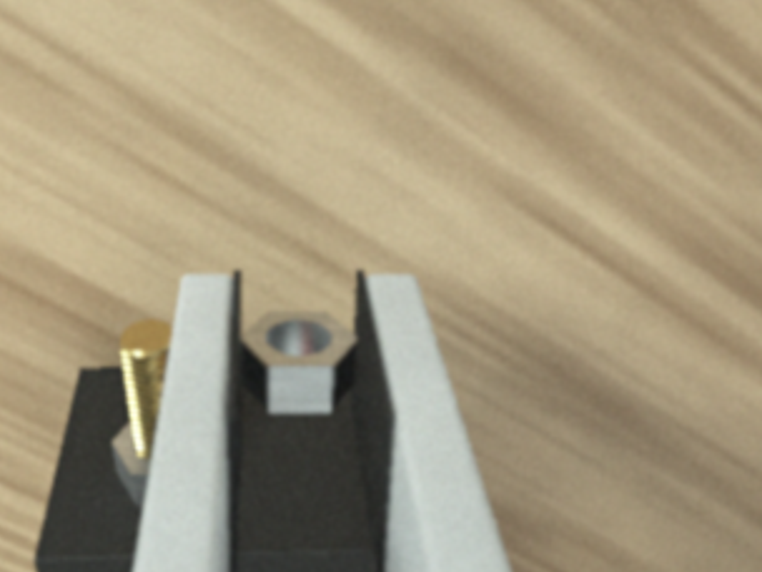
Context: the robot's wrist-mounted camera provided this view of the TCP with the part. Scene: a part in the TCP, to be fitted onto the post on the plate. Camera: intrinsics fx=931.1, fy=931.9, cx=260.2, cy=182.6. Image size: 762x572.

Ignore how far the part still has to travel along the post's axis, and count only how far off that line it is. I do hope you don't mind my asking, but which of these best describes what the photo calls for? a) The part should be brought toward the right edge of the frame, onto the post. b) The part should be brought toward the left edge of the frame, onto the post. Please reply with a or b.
b
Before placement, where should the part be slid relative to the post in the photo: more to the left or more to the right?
It should be slid more to the left.
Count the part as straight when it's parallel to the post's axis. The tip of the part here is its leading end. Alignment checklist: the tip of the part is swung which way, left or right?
left
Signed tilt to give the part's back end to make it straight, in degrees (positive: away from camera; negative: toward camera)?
-7.9°
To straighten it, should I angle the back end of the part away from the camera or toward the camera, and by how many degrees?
Toward the camera, 7.9 degrees
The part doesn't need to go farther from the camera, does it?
Yes, it does.
